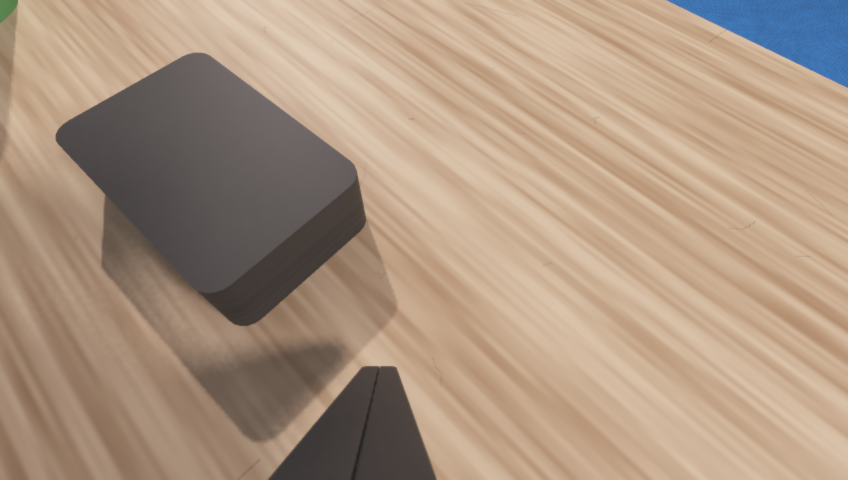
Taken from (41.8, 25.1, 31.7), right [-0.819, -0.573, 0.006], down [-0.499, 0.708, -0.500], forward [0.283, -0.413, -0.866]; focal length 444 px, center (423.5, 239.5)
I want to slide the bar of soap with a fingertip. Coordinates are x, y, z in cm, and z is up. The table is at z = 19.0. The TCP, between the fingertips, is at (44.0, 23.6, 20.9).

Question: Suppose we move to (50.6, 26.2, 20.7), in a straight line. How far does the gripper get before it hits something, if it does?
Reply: All the way
